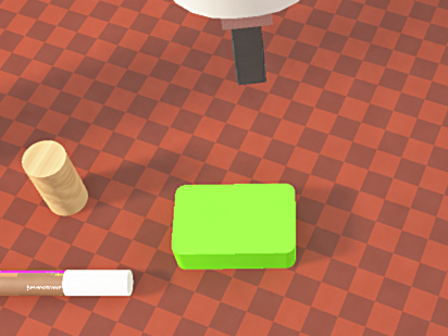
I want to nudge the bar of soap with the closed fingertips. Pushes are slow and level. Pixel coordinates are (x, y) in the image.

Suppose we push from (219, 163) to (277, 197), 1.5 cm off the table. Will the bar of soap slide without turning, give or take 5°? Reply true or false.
false
